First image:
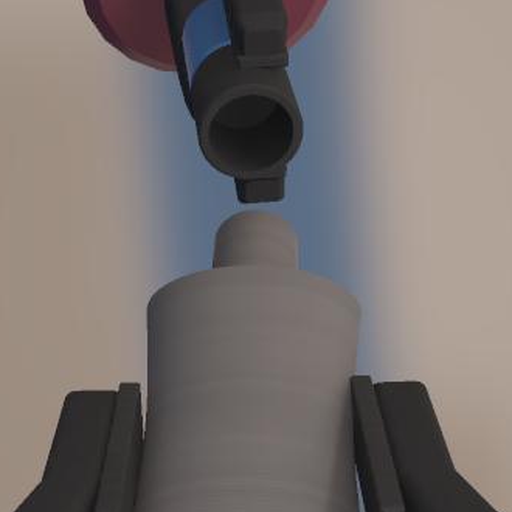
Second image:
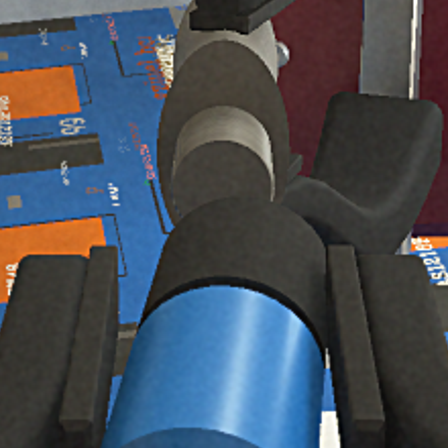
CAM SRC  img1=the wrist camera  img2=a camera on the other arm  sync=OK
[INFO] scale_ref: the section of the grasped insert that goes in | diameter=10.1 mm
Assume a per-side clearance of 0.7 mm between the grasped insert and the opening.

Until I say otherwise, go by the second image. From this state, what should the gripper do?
Swing the grasped insert's back end 4 degrees right and 9 degrees closer to the camera, pivoting on its tip. Move the grasped insert 3.6 mm right and 2.5 mm closer to the camera. Then push it straight in.
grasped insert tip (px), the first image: (256, 241)
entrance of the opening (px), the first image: (251, 134)
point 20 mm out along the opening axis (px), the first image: (269, 209)
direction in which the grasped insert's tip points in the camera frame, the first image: [0.04, -0.63, 0.78]
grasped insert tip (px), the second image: (222, 188)
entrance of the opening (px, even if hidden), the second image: (245, 273)
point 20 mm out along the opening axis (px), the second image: (263, 175)
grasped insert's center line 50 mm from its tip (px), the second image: (225, 78)
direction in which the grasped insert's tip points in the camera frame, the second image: [-0.01, 0.20, -0.98]
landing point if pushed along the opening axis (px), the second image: (197, 289)
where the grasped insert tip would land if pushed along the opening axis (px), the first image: (238, 161)
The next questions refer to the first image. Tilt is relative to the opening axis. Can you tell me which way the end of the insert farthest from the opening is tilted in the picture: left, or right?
Left
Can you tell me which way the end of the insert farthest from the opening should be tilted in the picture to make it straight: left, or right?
Right
